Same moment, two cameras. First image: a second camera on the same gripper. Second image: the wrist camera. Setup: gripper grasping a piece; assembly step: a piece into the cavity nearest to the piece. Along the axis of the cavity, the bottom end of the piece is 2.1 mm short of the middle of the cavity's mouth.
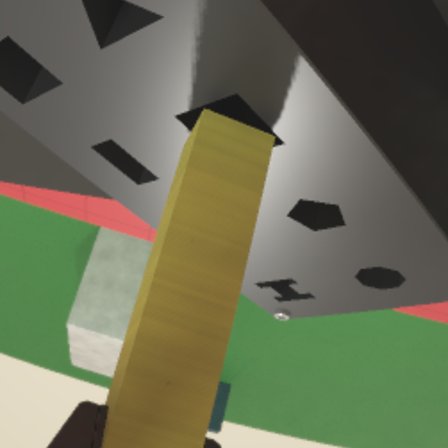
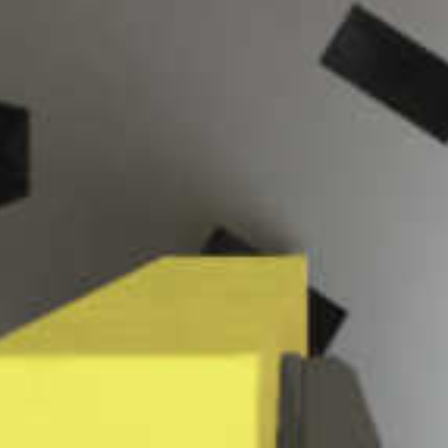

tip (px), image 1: [228, 140]
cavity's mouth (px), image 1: [229, 129]
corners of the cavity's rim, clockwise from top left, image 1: [174, 116], [237, 93], [285, 143], [223, 161]
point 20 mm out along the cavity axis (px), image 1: [208, 207]
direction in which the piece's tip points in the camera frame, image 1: [0.22, -0.82, 0.53]
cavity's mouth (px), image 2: [240, 339]
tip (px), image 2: [235, 333]
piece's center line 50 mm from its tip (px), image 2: [186, 403]
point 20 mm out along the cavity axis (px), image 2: [226, 369]
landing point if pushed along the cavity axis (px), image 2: [236, 330]
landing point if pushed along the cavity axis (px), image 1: [230, 132]
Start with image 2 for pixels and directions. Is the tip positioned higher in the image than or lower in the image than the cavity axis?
higher
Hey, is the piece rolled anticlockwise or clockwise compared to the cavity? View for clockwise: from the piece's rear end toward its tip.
anticlockwise
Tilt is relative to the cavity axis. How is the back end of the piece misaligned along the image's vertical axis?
Tilted up
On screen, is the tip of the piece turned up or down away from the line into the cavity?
down
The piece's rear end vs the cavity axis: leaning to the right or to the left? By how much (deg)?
0°
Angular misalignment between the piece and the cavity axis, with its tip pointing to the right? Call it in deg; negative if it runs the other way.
0
